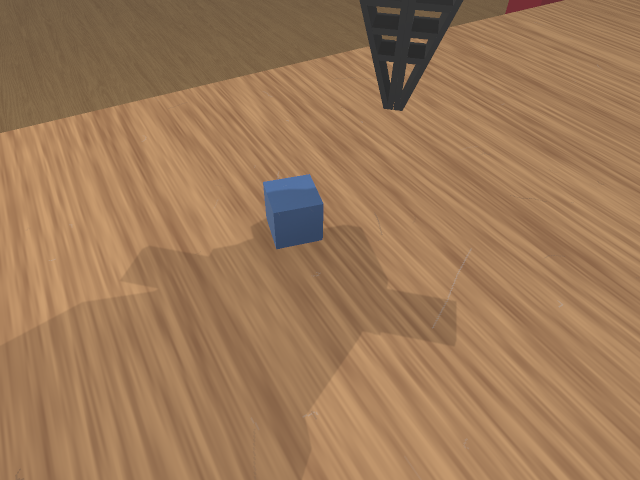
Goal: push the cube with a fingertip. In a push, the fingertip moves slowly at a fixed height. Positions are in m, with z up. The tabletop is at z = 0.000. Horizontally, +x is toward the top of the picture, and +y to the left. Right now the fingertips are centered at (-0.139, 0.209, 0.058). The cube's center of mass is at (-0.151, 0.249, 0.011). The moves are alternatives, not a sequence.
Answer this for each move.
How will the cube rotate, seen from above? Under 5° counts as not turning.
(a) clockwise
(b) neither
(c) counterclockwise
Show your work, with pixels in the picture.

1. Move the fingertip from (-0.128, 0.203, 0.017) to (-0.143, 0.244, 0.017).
Center of mass: (293, 211)
Path: (392, 169) to (306, 188)
Looking along the push, its line passes 0.006 m right of the center of mass.
Pushing on the right turns it counterclockwise.
Answer: c

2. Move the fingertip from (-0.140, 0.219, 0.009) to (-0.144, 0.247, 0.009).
Center of mass: (293, 211)
Path: (358, 199) to (299, 204)
Looking along the push, its line passes 0.007 m right of the center of mass.
Pushing on the right turns it counterclockwise.
Answer: c

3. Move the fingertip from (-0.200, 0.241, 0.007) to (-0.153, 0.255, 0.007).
Center of mass: (293, 211)
Path: (309, 303) to (280, 220)
Looking along the push, its line passes 0.006 m left of the center of mass.
Pushing on the left turns it clockwise.
Answer: a
